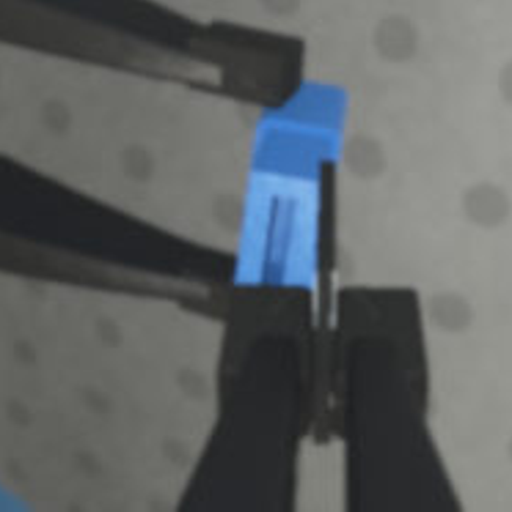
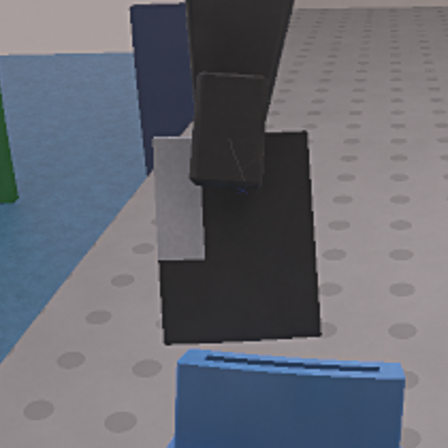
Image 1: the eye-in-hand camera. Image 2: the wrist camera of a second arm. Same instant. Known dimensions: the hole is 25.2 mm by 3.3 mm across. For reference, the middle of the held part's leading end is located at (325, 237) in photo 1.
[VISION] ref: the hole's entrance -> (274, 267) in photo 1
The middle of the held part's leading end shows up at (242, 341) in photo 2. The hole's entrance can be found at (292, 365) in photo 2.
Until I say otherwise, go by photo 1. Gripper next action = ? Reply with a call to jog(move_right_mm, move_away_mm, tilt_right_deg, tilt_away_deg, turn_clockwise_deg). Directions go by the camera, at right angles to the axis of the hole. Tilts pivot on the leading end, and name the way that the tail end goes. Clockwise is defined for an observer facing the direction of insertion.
jog(-6.2, 8.2, -3, 7, 7)
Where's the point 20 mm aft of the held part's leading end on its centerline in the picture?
(324, 309)
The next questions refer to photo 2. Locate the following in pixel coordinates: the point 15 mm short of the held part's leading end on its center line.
(236, 244)
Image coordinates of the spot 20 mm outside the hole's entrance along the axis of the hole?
(299, 228)
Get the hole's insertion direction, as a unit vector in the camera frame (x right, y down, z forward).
[-0.06, 0.98, -0.16]
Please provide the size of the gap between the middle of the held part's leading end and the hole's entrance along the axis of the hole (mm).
1.6
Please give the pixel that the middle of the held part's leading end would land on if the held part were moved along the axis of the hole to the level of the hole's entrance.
(242, 351)
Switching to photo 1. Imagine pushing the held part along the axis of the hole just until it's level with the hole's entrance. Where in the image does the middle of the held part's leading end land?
(326, 231)
